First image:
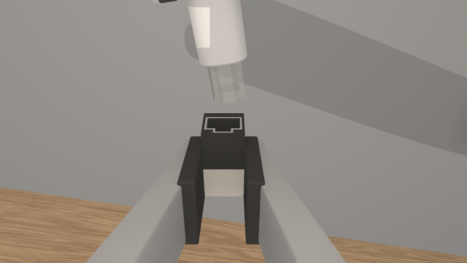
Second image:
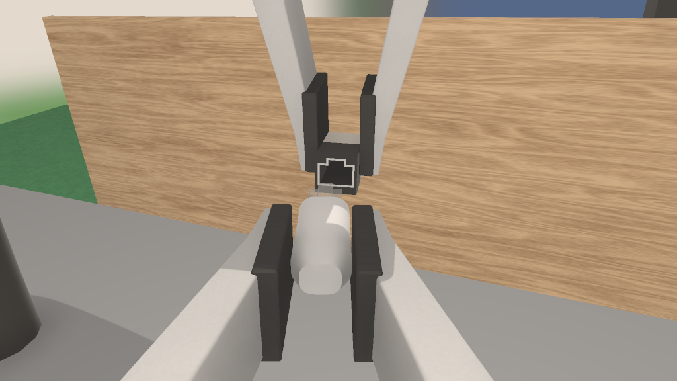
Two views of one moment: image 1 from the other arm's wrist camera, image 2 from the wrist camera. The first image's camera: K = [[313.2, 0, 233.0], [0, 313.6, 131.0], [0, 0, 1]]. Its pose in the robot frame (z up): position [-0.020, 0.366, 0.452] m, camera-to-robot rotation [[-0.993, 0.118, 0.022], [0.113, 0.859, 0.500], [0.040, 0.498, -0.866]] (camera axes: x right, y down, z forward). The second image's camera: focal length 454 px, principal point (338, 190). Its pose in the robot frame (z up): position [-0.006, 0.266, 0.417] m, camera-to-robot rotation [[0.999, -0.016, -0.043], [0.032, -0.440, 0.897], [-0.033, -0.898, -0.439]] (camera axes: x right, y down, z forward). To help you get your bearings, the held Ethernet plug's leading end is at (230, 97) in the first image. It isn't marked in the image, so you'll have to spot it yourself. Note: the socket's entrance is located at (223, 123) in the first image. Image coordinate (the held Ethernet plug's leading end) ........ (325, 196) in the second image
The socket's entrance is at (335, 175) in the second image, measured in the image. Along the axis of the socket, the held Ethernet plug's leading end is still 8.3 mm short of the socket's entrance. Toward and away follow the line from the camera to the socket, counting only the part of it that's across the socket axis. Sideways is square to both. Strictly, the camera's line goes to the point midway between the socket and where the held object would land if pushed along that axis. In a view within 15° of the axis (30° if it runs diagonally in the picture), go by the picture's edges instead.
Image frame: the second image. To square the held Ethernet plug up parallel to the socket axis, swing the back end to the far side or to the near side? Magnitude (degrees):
Far side, 3°
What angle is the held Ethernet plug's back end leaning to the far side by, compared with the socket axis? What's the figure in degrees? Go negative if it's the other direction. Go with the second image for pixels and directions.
-3
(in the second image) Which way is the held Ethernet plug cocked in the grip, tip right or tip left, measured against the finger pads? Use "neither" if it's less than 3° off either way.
neither
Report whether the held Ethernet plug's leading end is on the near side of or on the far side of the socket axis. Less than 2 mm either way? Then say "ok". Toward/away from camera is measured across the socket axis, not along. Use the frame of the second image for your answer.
Far side
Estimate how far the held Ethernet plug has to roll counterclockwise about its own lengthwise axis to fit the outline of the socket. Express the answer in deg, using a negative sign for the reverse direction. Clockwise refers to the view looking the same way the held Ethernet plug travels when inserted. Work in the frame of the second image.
0
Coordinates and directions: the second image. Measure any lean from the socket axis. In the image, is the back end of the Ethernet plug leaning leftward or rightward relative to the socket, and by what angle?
Rightward, 8°
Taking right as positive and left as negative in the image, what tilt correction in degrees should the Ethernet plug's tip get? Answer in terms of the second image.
8°
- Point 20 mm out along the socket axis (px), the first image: (222, 72)
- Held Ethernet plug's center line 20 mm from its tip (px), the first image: (221, 44)
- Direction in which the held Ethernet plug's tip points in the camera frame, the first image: [0.14, 0.83, 0.53]
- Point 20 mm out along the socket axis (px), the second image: (327, 197)
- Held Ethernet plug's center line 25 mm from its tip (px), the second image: (323, 229)
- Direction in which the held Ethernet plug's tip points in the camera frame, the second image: [0.00, -0.40, 0.92]
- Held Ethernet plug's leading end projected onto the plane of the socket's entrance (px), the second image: (329, 187)
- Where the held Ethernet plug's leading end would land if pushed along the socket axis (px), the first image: (230, 116)
